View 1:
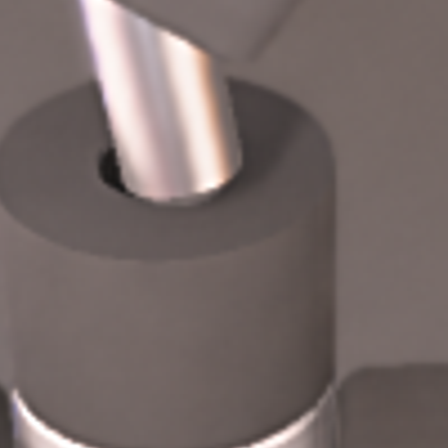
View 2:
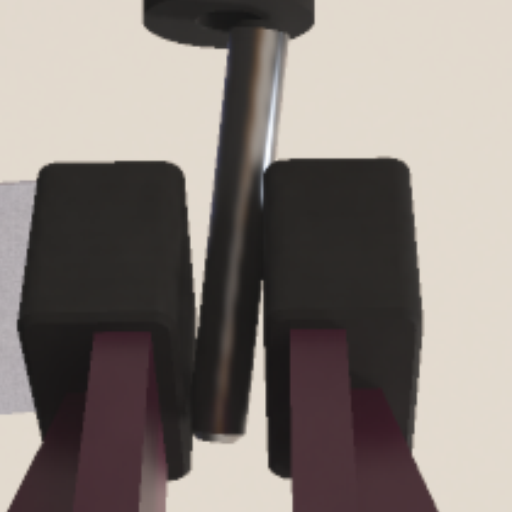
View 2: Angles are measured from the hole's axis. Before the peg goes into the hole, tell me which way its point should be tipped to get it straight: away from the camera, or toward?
Away

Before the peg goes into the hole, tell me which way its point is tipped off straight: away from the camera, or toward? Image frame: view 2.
Toward

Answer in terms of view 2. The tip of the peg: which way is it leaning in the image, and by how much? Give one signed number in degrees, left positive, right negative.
-7°

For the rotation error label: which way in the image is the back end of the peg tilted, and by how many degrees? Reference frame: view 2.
Left, 7°

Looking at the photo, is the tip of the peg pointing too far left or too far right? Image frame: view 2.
It's pointing too far right.

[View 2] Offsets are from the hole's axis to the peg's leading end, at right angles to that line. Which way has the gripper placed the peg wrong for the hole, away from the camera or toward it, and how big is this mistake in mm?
Toward the camera, 1.1 mm.

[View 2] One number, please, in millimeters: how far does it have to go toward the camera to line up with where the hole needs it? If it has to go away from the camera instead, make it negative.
-1.1 mm

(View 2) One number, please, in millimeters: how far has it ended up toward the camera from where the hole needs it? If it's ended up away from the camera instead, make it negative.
+1.1 mm

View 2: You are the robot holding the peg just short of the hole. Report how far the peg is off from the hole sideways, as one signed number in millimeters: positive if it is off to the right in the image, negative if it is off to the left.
+2.4 mm

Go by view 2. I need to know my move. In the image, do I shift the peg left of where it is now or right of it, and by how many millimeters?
Left of it, 2.4 mm

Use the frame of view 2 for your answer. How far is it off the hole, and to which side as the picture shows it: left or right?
2.4 mm to the right
